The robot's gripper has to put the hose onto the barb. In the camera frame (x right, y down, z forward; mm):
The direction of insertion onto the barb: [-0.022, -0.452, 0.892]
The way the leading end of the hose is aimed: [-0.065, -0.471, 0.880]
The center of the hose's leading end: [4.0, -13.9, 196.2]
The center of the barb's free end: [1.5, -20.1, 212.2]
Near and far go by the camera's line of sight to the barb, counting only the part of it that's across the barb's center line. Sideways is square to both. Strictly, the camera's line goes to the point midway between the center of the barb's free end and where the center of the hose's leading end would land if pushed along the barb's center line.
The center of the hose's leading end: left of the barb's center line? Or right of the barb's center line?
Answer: Right
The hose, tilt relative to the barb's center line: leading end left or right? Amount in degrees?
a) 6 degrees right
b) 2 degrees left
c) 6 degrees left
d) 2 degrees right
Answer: b
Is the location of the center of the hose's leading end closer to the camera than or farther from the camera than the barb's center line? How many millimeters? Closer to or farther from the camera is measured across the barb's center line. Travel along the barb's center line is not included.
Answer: 1.5 mm closer
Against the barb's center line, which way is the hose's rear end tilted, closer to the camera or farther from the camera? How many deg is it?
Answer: 1 degree farther
